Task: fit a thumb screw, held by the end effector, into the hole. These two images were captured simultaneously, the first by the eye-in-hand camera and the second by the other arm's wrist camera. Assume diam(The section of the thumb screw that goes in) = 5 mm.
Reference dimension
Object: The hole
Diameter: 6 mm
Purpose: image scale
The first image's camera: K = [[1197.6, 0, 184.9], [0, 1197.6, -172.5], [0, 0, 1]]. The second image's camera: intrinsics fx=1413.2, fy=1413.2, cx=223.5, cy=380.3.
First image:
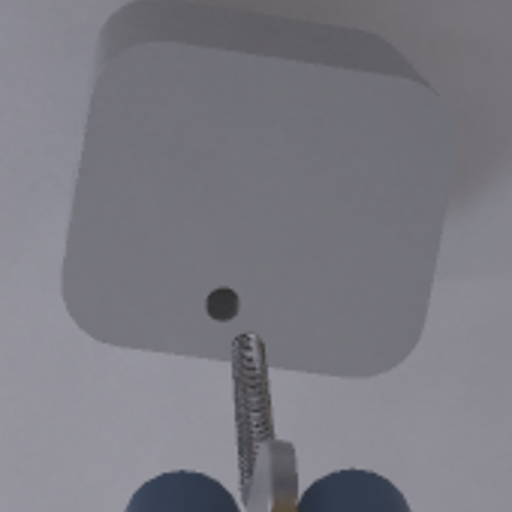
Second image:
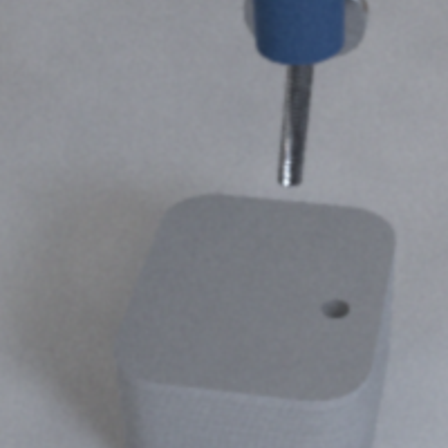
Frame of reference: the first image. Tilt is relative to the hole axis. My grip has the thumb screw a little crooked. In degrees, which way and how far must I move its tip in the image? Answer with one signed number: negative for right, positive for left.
4°
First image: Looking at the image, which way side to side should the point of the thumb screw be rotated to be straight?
Left
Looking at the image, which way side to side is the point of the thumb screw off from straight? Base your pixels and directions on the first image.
Right
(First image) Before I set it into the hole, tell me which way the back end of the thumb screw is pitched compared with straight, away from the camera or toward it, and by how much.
Away from the camera by 4°
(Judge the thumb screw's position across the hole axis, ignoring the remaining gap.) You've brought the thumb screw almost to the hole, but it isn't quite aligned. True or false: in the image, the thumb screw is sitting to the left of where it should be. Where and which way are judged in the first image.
False
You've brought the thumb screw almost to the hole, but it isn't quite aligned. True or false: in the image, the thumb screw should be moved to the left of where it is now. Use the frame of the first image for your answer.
True
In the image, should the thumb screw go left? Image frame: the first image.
Yes
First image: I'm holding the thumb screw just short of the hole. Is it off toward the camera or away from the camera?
It's off toward the camera.
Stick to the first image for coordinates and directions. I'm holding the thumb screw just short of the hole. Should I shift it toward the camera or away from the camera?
I should shift it away from the camera.
